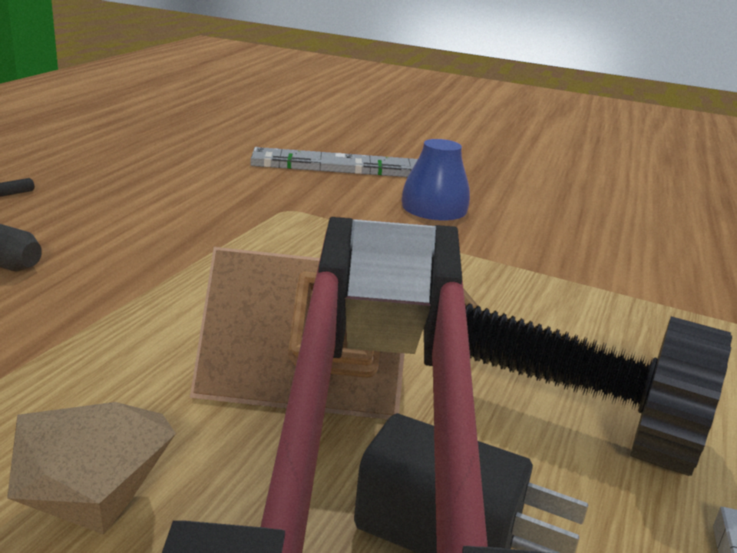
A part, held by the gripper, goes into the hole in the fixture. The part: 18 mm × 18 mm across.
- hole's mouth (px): [335, 315]
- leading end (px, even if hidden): [383, 319]
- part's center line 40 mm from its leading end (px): [390, 270]
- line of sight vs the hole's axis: 10°
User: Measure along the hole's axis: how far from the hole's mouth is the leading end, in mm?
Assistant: Hard to tell when looking along the axis: probably 4 to 28 mm. A look from the side would settle it.
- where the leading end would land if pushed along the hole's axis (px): [381, 333]
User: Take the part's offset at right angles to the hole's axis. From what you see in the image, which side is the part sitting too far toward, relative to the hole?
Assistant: The right
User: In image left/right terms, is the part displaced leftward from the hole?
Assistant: No
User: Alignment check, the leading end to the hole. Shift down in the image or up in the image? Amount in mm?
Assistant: up, 5.5 mm
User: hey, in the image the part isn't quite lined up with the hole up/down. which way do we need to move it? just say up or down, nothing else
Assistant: up
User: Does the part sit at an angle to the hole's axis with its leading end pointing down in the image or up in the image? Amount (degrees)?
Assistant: down, 6°
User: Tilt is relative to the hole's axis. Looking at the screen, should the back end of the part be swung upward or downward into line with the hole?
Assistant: downward
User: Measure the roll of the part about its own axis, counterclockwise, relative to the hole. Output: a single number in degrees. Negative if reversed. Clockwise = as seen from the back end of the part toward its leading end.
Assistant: 1
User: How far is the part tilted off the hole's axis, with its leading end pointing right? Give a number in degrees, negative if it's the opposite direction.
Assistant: -1
